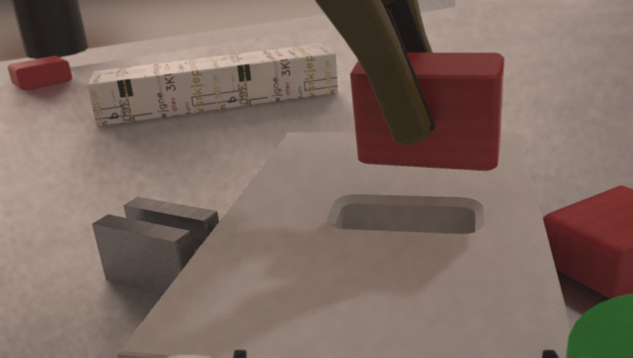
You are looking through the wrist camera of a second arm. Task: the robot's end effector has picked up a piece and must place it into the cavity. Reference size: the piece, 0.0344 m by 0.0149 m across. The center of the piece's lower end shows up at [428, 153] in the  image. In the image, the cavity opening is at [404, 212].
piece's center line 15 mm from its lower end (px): [427, 99]
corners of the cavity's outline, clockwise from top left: [343, 196], [475, 200], [476, 230], [331, 224]
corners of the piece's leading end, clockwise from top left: [370, 138], [498, 143], [494, 171], [358, 163]
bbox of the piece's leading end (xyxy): [358, 138, 498, 171]
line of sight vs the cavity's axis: 63°
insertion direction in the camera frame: [0.07, 0.91, 0.40]
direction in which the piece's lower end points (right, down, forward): [0.12, 0.85, 0.52]
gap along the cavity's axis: 17 mm
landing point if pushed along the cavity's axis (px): [428, 213]
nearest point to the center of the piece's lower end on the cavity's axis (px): [404, 153]

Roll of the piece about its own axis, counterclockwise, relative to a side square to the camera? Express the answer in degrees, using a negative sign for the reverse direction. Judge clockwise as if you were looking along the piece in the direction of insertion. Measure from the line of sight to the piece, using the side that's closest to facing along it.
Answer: -9

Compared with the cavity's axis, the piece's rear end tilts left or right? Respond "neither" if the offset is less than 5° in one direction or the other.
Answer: neither

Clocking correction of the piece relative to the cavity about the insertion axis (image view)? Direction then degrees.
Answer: CCW 6 deg

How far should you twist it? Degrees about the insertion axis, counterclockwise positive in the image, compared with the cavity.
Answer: +6

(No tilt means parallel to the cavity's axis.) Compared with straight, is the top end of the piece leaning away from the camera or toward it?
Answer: Toward

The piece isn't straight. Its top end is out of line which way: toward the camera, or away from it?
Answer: toward

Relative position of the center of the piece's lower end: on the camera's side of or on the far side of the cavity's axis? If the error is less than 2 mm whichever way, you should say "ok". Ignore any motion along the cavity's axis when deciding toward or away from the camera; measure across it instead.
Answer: ok
